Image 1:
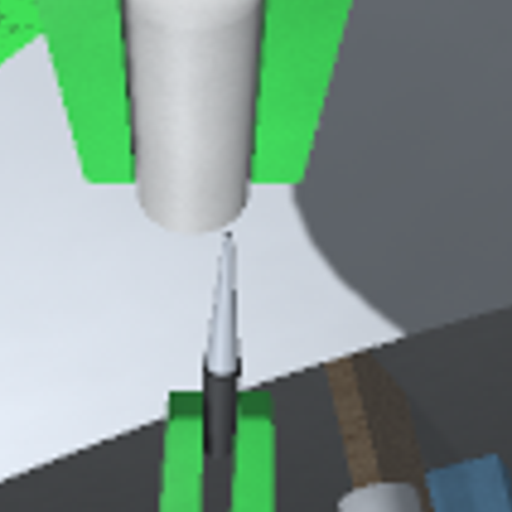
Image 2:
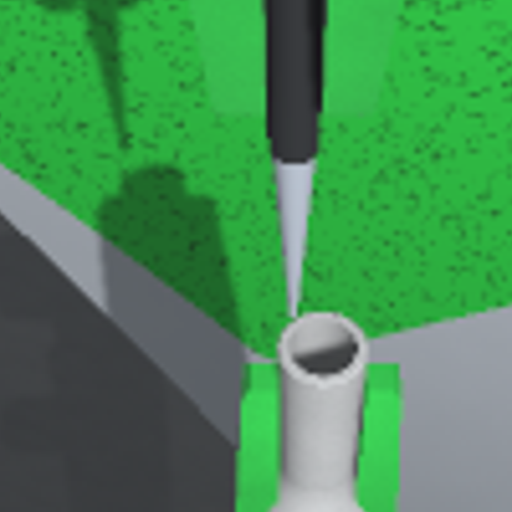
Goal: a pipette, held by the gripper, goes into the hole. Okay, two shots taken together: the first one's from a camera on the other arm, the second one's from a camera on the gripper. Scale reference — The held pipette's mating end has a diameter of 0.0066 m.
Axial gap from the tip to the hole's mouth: 12 mm
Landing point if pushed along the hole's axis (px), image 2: (292, 349)
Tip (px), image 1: (228, 234)
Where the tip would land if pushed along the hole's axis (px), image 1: (230, 194)
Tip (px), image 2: (292, 315)
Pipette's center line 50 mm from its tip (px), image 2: (293, 135)
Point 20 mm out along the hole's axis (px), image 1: (193, 257)
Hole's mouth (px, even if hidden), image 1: (193, 191)
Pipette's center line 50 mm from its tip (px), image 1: (221, 367)
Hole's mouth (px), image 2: (323, 346)
